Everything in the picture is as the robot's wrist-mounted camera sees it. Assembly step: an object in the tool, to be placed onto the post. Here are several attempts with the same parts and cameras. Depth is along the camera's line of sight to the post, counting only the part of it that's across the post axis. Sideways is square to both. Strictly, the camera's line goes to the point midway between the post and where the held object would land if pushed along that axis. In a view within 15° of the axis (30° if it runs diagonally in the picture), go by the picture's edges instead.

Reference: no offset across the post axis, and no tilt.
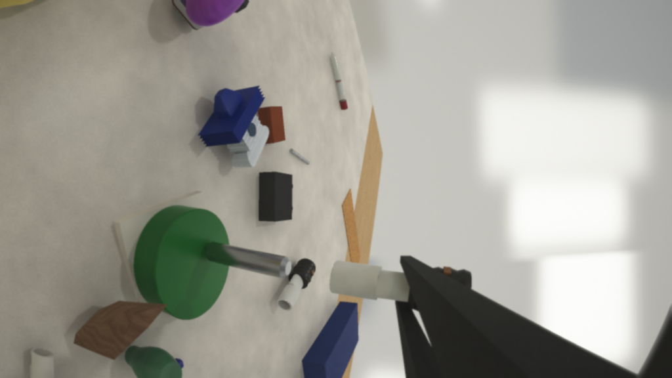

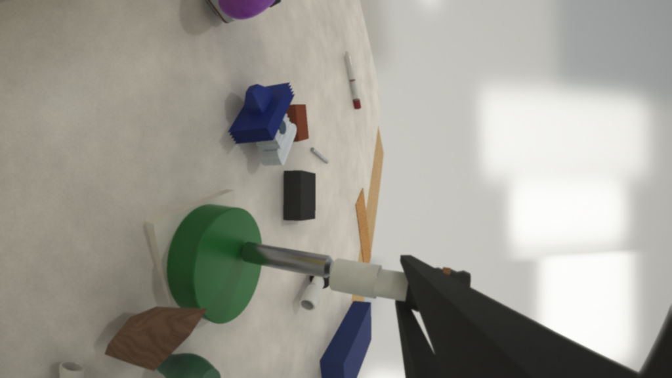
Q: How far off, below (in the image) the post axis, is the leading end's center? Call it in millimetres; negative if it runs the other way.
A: +2.9
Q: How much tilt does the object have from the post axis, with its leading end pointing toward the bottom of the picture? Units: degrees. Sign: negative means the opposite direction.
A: -2
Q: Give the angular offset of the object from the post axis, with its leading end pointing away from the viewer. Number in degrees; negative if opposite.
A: +3
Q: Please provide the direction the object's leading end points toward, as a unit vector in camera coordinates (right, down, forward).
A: [-0.94, -0.10, 0.34]

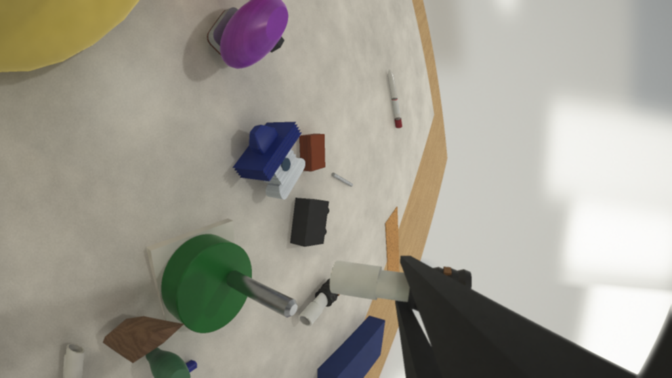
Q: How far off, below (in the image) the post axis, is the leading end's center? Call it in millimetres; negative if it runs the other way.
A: -22.9
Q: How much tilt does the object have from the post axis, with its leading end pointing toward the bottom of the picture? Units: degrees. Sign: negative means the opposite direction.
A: +11
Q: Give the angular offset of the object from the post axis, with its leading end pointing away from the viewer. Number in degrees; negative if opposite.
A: -7
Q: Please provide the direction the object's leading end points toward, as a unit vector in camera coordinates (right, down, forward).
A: [-0.95, -0.08, 0.29]

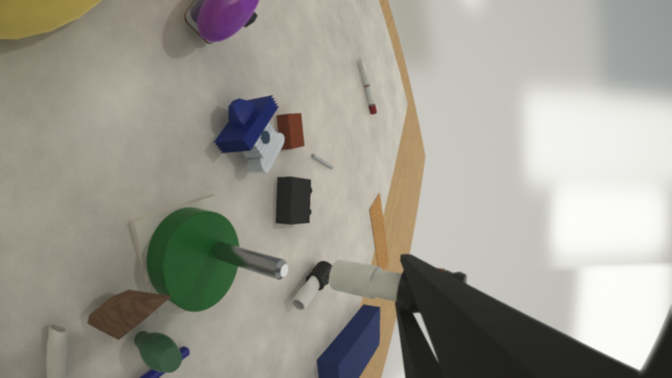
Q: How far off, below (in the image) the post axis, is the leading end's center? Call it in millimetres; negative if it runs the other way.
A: -4.5
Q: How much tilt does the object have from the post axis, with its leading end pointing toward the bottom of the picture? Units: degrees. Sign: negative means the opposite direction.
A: +1
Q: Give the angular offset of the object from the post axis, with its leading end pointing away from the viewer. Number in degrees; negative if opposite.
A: +7
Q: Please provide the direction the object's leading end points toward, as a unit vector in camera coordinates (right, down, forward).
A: [-0.85, -0.05, 0.52]

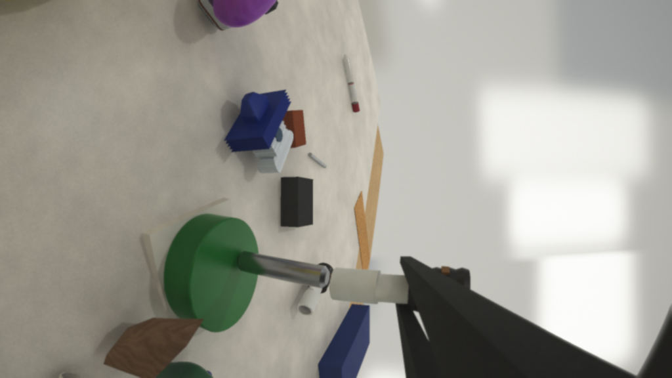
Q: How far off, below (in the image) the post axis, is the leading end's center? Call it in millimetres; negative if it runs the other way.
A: +2.1
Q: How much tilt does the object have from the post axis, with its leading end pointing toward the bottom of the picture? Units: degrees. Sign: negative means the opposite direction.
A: +4
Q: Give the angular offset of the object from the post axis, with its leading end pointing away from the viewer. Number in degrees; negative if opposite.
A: +2
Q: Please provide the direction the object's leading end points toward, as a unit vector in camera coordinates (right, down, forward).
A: [-0.95, -0.01, 0.30]

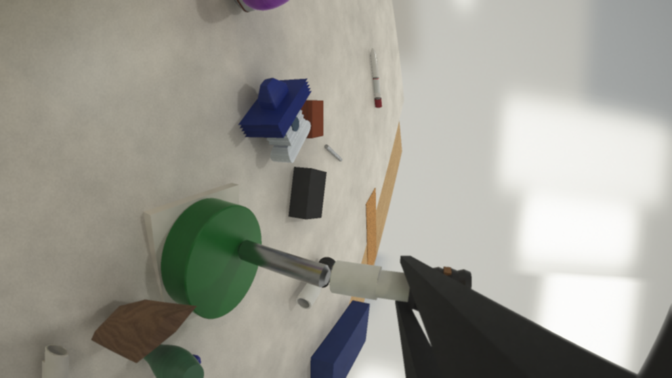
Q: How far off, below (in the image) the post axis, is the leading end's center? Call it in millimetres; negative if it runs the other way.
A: -1.3
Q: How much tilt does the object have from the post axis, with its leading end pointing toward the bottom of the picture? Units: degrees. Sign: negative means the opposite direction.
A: +7
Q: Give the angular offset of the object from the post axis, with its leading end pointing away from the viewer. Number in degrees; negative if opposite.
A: 0
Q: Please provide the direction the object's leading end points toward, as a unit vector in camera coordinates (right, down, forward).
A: [-0.95, -0.08, 0.29]

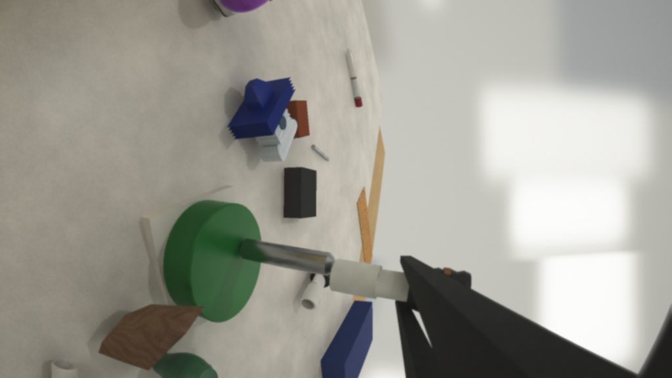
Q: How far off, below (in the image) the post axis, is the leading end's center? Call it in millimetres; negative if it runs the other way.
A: +4.3
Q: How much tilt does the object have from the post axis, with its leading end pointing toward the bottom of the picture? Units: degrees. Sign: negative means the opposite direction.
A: -1
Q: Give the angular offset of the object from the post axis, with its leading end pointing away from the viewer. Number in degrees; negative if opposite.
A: 0
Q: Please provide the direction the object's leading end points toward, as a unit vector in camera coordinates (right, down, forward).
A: [-0.95, -0.11, 0.30]

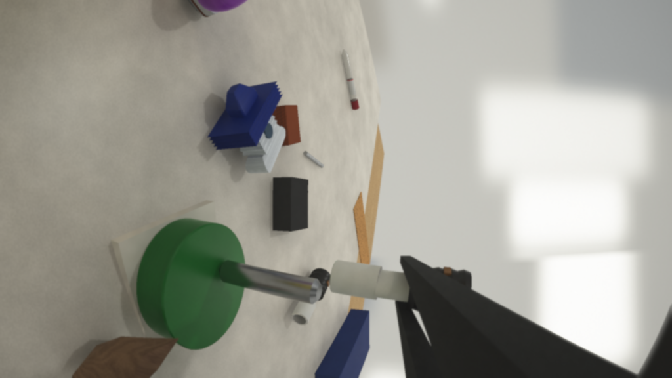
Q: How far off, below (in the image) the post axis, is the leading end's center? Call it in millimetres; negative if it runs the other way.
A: -8.1
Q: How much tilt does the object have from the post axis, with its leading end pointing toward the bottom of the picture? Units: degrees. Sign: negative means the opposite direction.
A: 0
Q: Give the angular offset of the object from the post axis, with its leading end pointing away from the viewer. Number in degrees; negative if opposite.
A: 0
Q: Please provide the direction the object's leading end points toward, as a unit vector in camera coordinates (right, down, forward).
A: [-0.95, -0.09, 0.29]
